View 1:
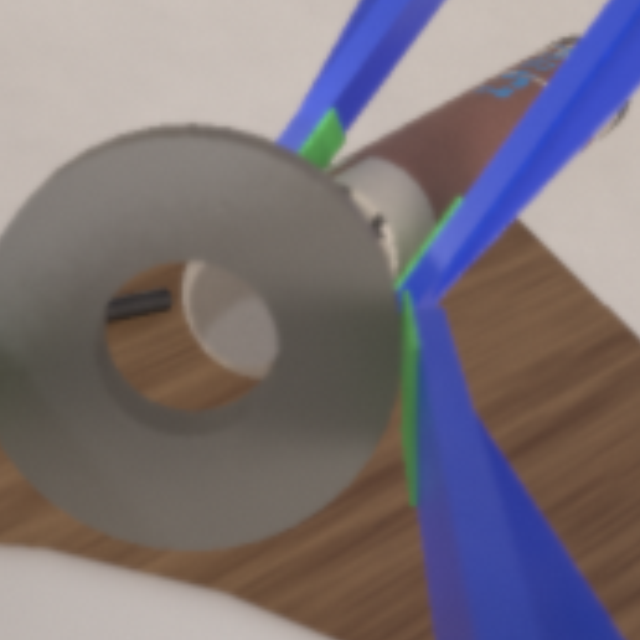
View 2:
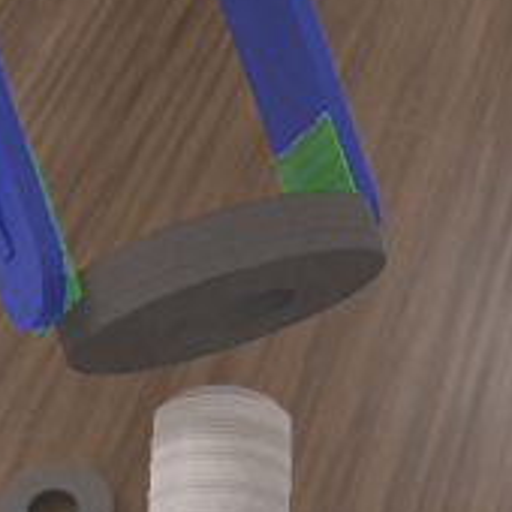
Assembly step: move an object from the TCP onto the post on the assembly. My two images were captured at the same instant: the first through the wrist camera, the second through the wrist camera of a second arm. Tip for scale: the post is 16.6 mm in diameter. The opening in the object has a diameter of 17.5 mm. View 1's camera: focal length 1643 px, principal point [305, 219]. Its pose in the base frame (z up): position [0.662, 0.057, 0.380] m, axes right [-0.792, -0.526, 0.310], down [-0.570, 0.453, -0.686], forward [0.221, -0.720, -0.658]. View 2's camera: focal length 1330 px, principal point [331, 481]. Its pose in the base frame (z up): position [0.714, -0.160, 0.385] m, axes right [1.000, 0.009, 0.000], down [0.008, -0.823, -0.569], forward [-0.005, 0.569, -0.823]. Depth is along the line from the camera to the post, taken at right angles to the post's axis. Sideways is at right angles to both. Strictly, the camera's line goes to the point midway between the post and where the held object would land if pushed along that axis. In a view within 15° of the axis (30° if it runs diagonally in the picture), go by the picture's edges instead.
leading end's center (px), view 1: [192, 327]
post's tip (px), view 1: [241, 310]
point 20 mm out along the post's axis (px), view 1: [144, 373]
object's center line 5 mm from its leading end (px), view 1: [188, 342]
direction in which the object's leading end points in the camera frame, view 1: [0.01, -0.23, 0.97]
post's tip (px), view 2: [223, 405]
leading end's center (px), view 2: [230, 316]
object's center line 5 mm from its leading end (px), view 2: [217, 278]
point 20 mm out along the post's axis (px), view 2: [229, 259]
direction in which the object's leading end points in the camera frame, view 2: [0.33, 0.94, -0.07]
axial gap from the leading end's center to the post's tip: 11.2 mm
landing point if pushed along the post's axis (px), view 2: [227, 400]
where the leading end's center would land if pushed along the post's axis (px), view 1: [244, 294]
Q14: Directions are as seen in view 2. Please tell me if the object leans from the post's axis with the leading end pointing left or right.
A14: right
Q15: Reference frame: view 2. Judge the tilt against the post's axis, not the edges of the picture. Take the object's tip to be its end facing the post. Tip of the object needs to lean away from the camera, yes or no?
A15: No
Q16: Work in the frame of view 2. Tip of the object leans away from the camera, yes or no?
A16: Yes
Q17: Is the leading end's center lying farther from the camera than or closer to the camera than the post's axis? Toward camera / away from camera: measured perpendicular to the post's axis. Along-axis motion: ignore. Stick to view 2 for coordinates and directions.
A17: closer
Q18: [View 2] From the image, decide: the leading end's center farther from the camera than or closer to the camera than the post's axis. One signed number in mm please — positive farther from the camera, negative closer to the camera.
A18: -1.8
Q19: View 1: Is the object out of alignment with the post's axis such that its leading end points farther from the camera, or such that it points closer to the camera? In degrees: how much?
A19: farther, 21.7 deg
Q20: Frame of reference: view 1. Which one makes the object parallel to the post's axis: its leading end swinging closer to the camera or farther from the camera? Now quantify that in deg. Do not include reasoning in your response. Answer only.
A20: closer, 21.7 deg
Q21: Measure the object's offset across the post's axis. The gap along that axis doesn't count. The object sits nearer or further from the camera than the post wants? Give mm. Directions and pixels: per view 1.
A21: Nearer, 1.4 mm.
